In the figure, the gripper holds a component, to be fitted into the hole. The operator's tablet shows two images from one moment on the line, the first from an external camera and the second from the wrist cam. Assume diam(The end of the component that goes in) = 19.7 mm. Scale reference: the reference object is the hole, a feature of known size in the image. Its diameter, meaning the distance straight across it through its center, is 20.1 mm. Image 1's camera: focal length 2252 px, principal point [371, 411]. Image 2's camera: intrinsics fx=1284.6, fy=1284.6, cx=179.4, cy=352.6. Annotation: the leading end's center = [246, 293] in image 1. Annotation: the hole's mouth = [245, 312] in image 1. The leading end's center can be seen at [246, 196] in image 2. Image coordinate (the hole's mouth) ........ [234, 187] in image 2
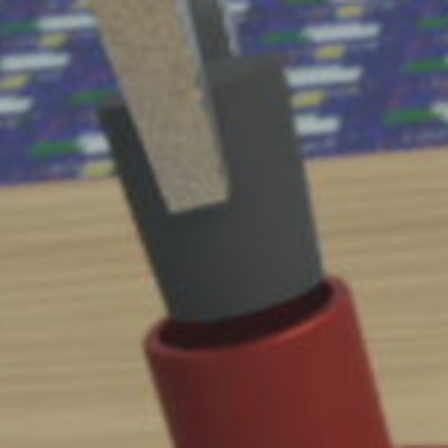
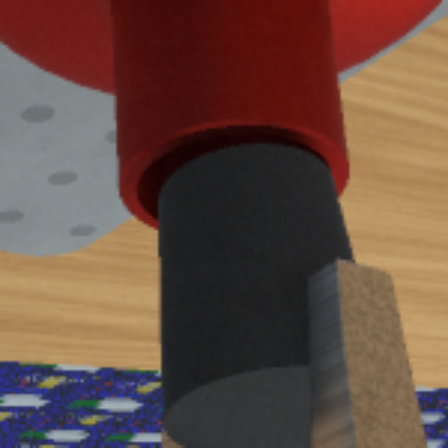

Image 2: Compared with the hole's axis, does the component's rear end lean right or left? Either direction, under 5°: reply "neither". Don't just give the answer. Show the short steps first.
Leading end at [246, 196]
20 mm back along its center line: [269, 373]
If it were straight, that would be at [262, 378]
The difference has a component of 7.7 px right
At about 10.57 px/mm, that's 7.7 / 10.57 = 0.7 mm
Its rear end leans asin(0.7 / 20) = 2° that way, so its leading end points left
Answer: neither

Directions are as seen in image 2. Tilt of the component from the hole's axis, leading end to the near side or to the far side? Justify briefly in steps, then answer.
If it were straight, the component would be seen about 60° from end-on
It's seen about 57° from end-on
Its rear end leans 60 - 57 = 3° to the near side, so its leading end points to the far side
Answer: Far side

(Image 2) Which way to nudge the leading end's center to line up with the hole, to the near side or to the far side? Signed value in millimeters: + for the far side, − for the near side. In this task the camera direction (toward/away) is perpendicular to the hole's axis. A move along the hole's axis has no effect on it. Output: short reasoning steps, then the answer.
Image 2: leading end at [246, 196], hole at [234, 187]
Image 1: leading end at [246, 293], hole at [245, 312]
Let g be the gap along the axis, d the offset away from image 2's camera, and s the offset to the right in image 2
s ≈ 1.1 mm
In image 2 it looks 1.0 mm out along the axis: 0.86 g + 0.51 d = 1.0
In image 1 it looks 2.0 mm out along the axis: 0.96 g - 0.27 d + 0.12 s = 2.0
Solving: g = 1.7 mm, d = -0.9 mm
Answer: 0.9
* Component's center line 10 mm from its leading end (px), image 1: [222, 206]
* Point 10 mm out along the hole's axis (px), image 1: [220, 227]
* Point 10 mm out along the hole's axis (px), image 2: [241, 274]
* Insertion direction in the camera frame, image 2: [-0.06, -0.92, 0.39]
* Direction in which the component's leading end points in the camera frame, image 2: [-0.09, -0.89, 0.44]
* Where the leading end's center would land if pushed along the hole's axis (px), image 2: [245, 181]
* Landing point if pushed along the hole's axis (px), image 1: [250, 307]
